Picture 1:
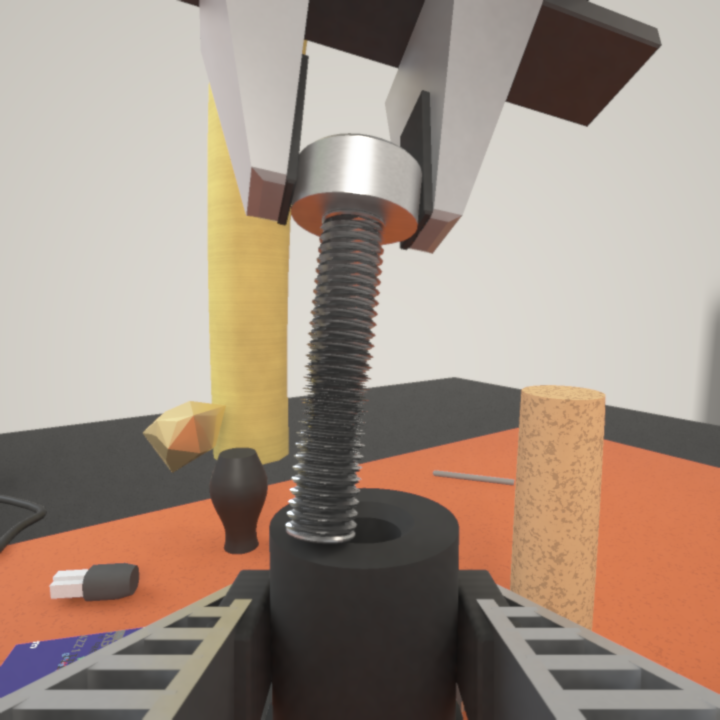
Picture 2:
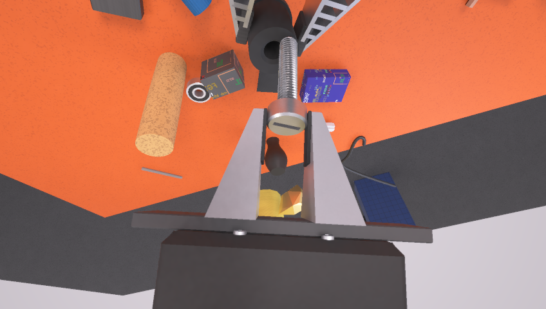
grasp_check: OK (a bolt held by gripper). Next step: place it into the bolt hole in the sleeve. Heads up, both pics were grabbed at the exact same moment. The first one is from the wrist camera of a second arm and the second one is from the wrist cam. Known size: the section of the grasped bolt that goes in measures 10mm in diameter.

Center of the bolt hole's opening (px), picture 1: (364, 520)
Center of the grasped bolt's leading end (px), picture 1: (320, 534)
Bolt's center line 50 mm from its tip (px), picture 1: (357, 194)
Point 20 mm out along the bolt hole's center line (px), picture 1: (364, 393)
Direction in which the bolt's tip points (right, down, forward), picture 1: [-0.10, 0.99, -0.11]
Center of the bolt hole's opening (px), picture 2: (274, 52)
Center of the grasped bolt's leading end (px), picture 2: (288, 43)
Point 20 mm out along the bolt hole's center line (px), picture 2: (278, 73)
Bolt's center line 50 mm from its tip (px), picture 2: (286, 118)
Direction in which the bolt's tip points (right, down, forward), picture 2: [0.05, -0.90, 0.43]
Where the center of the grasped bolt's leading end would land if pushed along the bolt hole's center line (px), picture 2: (288, 42)
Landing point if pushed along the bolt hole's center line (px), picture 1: (320, 542)
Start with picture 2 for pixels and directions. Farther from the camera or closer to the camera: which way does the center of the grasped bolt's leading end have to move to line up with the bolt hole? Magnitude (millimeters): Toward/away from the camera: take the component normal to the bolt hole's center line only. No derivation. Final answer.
Farther, 3.1 mm
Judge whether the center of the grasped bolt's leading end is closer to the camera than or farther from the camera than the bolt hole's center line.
Closer
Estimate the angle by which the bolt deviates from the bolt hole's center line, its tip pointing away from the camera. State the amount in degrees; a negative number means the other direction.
-7
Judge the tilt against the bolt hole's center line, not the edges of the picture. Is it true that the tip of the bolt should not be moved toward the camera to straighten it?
Yes
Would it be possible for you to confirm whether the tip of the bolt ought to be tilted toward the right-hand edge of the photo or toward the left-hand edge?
It ought to be tilted toward the left-hand edge.
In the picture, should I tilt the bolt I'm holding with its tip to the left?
Yes
